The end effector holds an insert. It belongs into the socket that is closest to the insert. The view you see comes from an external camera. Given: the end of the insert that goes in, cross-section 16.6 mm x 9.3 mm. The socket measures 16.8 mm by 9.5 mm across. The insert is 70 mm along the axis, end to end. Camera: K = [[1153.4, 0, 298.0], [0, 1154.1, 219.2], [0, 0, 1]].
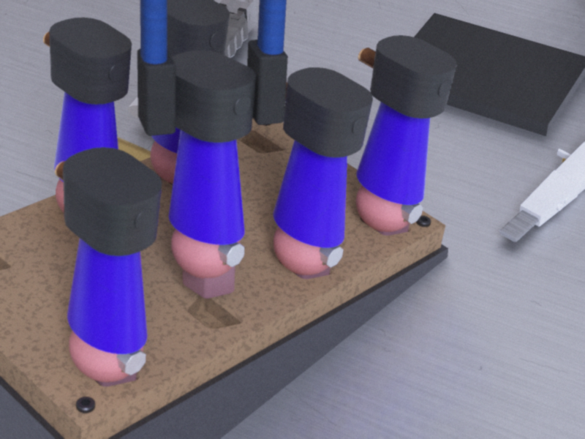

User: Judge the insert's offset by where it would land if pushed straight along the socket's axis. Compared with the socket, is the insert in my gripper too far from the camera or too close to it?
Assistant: It's too far from the camera.
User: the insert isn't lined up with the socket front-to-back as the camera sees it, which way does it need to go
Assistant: forward, toward the camera
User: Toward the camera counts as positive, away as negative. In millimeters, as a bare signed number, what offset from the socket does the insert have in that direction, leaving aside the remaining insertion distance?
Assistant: -5.8
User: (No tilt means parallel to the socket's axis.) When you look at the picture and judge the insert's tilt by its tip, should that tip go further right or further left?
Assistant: The tip should go further left.
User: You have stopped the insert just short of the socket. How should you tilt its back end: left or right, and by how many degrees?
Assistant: Right, 3°
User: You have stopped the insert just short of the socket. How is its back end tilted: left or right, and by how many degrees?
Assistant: Left, 3°
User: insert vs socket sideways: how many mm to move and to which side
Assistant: 2.5 mm, right
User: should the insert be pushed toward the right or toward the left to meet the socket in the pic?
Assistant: toward the right
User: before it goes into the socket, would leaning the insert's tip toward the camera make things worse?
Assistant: yes
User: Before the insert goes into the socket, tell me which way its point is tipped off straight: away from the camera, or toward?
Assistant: Toward
